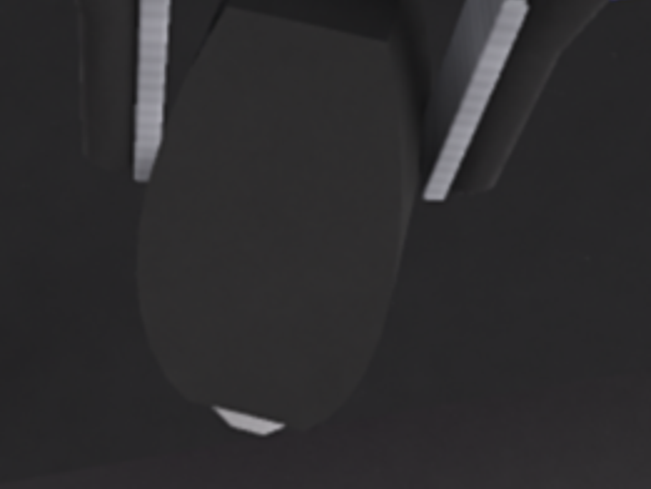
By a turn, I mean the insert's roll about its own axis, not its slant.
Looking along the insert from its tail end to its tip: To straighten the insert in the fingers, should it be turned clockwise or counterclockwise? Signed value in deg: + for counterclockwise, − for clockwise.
15

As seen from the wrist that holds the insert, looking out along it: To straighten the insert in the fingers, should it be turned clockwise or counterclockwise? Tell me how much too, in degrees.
15° counterclockwise

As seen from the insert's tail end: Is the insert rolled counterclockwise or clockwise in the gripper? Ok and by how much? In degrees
15° clockwise
